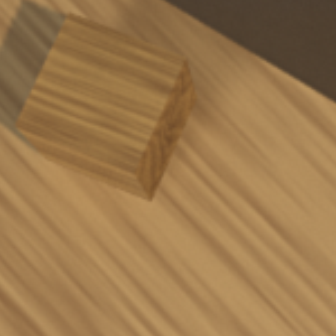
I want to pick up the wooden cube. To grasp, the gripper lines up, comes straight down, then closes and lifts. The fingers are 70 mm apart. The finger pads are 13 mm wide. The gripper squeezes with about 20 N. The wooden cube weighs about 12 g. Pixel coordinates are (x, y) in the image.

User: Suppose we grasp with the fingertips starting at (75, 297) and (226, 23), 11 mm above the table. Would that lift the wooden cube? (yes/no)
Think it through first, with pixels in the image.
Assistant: Way in: clear.
The fingers overlap it by 16 mm from their tips.
Width at the pads: 26 mm
Once gripped, the pads press on it head-on.
Weight: about 12 g
Center of mass: (111, 111), 12 mm horizontally from the middle of where it's gripped
The pads can hold that.
Answer: yes
